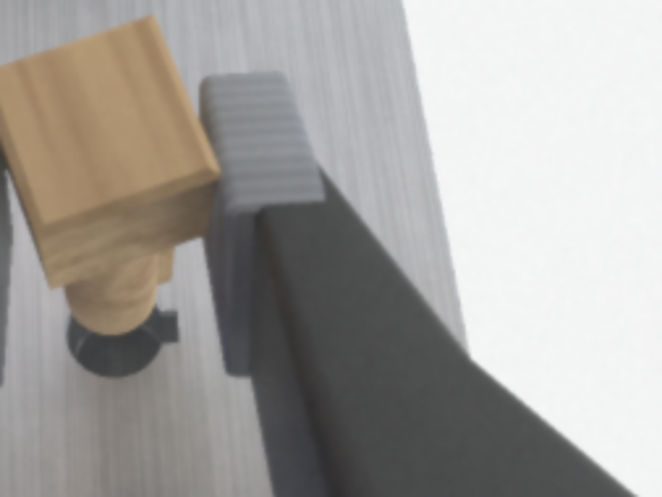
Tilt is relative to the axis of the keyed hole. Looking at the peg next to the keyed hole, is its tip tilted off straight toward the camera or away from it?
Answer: Its tip is tilted off away from the camera.

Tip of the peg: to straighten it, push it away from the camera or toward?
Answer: Toward

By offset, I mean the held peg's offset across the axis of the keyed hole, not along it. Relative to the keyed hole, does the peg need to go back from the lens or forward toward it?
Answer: Forward toward the lens, 2 mm.

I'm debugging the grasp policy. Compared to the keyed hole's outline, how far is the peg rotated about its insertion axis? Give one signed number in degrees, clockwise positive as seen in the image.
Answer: -17°

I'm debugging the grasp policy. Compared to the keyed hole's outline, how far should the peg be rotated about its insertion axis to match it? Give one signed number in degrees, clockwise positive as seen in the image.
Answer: 17°

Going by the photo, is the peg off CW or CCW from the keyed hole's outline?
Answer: It's off 17° CCW.
